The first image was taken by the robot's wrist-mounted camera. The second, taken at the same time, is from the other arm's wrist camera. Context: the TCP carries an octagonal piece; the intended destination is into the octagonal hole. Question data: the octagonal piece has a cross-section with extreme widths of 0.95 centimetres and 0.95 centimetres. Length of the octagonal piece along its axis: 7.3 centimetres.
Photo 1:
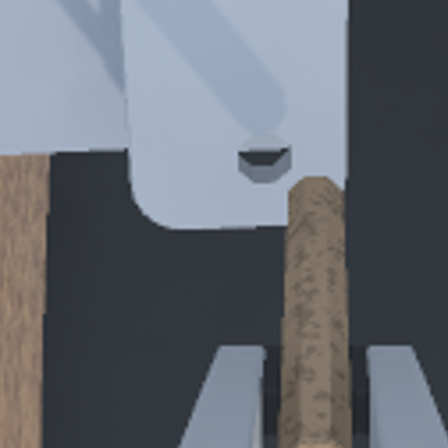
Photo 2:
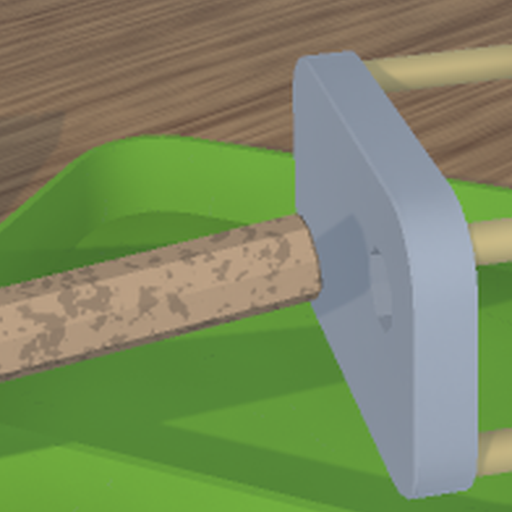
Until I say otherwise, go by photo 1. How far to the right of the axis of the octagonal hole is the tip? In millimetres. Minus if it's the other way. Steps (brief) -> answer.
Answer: Tip at (315, 198), octagonal hole at (264, 158)
Gap along the axis ≈ 9.7 mm
Pushed straight in, it lands at (310, 175)
Its miss has a component of 40.9 px to the right
Scale that way ≈ 5.47 px/mm
Offset = 40.9 / 5.47 = 7.5 mm
So: 7.5

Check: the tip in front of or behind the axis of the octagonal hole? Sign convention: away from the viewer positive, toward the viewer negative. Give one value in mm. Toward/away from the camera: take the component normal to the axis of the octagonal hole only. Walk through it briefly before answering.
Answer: Photo 1: tip at (315, 198), octagonal hole at (264, 158)
Photo 2: tip at (311, 255), octagonal hole at (380, 289)
Let g be the gap along the axis, d the offset away from photo 1's camera, and s the offset to the right in photo 1
s ≈ 7.5 mm
In photo 1 it looks 8.6 mm out along the axis: 0.41 g + 0.91 d - 0.04 s = 8.6
In photo 2 it looks 7.6 mm out along the axis: 0.97 g - 0.22 d - 0.09 s = 7.6
Solving: g = 9.8 mm, d = 5.4 mm
So: 5.4

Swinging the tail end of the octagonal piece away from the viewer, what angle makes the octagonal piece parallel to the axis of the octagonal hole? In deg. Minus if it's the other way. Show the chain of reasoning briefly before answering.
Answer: If it were straight, the octagonal piece would be seen about 27° from end-on
It's seen about 29° from end-on
Its tail end leans 29 - 27 = 2° away from the viewer, so its tip points toward the viewer
So: -2

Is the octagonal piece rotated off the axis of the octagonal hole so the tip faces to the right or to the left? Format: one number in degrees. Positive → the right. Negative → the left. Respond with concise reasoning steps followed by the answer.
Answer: Tip at (315, 198)
50 mm back along its center line: (315, 364)
If it were straight, that would be at (352, 351)
The difference has a component of 38.7 px to the left
At about 7.01 px/mm, that's 38.7 / 7.01 = 5.5 mm
Its tail end leans asin(5.5 / 50) = 6° that way, so its tip points to the right
So: 6

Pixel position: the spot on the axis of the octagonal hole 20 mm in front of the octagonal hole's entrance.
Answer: (272, 206)

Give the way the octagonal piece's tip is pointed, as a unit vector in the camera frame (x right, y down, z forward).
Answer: [0.00, -0.48, 0.88]

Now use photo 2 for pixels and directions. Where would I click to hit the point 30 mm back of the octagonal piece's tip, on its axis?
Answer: (64, 318)

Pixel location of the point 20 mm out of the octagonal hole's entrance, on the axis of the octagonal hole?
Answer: (222, 311)

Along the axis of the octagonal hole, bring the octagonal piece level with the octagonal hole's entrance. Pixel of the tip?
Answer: (389, 244)

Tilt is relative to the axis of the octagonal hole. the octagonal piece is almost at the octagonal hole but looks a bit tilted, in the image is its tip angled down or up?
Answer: its tip is angled up.
